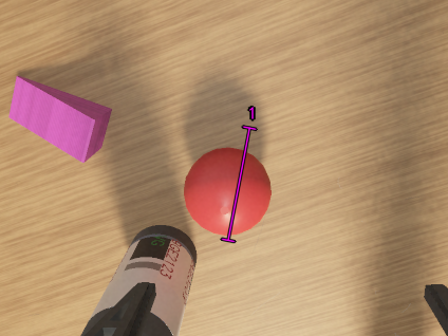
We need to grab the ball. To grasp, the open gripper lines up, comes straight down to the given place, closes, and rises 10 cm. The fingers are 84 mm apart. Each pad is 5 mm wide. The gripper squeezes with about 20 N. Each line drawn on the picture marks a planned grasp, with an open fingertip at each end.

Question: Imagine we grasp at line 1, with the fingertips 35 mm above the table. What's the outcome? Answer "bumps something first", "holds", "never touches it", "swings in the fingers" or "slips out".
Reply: holds
